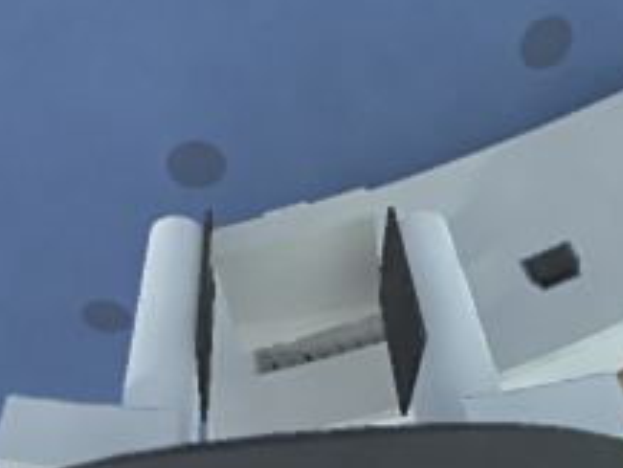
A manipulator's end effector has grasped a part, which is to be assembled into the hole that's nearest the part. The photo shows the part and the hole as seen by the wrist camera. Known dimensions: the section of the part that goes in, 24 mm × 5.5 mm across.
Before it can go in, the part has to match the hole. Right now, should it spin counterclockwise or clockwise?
clockwise

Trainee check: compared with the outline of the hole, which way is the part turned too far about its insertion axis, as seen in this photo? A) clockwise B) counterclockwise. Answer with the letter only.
B

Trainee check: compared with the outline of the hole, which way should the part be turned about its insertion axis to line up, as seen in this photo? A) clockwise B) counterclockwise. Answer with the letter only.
A

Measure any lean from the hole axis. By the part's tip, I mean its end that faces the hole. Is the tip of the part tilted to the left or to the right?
The tip is tilted to the left.

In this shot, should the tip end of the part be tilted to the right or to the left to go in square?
It should be tilted to the right.

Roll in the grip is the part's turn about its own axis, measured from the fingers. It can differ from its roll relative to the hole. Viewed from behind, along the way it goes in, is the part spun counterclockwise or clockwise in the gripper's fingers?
counterclockwise

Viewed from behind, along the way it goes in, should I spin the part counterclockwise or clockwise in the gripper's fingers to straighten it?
clockwise

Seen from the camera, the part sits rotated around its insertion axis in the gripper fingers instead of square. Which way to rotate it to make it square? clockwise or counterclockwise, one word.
clockwise
